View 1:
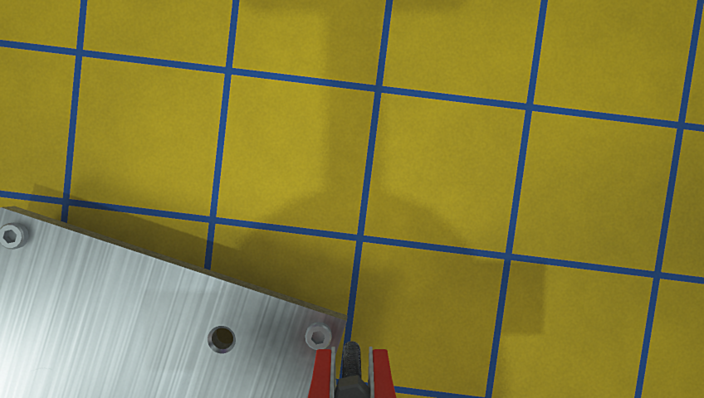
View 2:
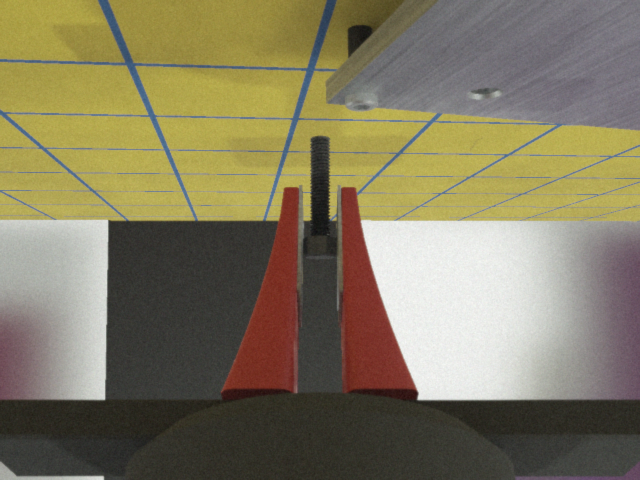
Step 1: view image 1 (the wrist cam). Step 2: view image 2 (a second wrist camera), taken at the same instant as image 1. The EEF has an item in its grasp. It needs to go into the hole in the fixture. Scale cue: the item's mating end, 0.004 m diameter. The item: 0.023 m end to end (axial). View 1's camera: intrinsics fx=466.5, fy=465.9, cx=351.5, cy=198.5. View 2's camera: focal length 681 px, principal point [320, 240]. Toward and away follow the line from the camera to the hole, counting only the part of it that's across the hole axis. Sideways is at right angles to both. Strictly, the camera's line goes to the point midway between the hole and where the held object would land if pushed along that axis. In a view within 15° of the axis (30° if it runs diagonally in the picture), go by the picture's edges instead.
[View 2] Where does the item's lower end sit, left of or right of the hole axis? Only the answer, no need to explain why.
Left

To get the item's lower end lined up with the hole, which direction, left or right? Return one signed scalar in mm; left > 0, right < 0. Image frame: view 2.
-32

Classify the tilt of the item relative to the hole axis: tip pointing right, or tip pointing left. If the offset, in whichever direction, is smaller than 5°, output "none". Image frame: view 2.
none

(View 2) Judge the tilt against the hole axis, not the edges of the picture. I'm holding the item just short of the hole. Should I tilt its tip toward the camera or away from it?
Toward the camera.

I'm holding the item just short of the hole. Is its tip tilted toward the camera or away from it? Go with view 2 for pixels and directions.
Away from the camera.
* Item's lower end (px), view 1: [351, 349]
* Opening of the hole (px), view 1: [221, 339]
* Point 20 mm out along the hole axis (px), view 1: [192, 374]
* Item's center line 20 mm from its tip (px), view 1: [351, 393]
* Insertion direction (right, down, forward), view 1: [0.01, -0.05, 1.00]
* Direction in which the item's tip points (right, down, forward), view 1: [0.00, -0.09, 1.00]
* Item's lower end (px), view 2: [320, 138]
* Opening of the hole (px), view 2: [484, 93]
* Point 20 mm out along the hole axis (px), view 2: [489, 194]
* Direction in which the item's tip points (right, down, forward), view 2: [0.00, -0.99, 0.14]
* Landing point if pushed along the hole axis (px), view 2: [319, 97]
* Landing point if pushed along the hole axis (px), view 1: [352, 336]
